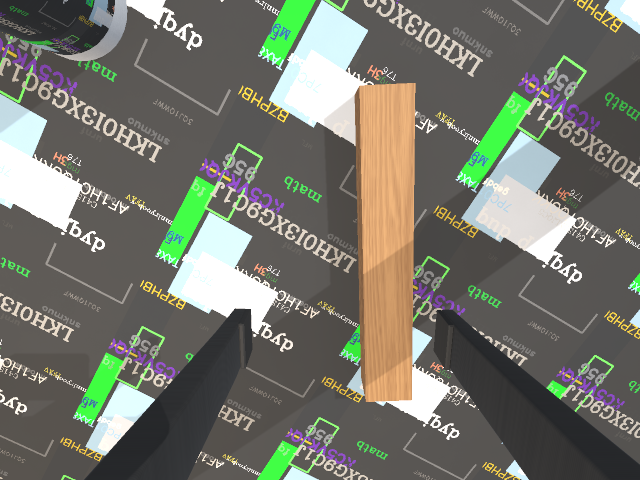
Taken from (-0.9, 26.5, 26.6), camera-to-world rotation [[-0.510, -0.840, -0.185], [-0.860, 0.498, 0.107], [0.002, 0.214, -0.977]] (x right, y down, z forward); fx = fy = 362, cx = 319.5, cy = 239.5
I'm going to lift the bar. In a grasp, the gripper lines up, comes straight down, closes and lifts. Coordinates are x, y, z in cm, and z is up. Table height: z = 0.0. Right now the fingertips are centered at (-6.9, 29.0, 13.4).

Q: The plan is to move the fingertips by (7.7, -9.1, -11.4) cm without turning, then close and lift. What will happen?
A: It's held firmly, and lifts cleanly.

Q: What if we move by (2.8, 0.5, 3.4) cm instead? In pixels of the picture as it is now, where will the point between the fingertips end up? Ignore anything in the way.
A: (286, 315)

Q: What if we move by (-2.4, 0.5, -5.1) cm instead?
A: (350, 326)

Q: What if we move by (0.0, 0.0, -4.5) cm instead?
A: (337, 289)

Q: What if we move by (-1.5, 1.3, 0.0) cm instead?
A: (333, 373)

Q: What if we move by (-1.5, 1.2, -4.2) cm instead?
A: (331, 327)

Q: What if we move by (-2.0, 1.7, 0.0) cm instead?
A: (331, 389)

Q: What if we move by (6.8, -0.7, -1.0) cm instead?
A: (268, 168)

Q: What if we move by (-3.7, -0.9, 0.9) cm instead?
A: (411, 404)
